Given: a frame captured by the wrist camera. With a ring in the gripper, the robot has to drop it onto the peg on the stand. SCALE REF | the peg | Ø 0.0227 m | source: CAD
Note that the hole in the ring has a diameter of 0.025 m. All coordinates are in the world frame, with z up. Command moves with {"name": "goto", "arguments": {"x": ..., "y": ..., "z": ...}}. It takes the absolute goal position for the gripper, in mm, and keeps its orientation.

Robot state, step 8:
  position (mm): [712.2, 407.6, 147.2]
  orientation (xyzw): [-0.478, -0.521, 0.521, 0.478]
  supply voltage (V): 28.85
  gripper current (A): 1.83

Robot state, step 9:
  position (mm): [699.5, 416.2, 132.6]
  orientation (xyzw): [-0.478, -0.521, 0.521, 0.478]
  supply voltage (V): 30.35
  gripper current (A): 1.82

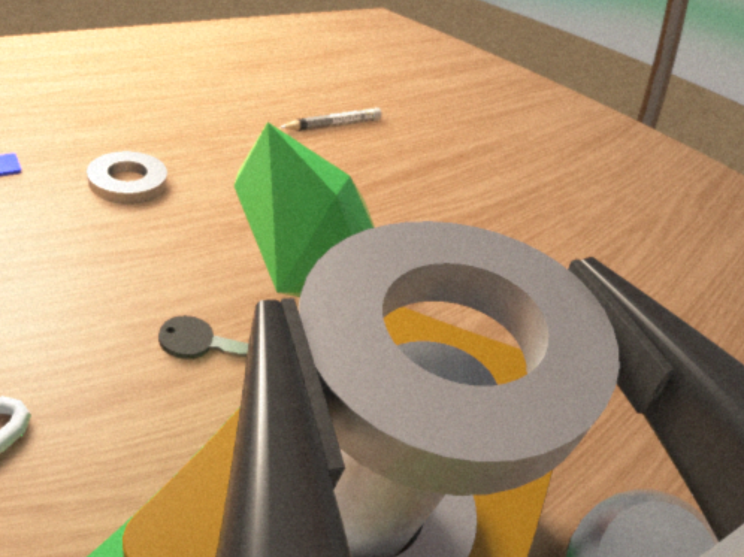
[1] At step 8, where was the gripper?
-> [712.2, 407.6, 147.2]
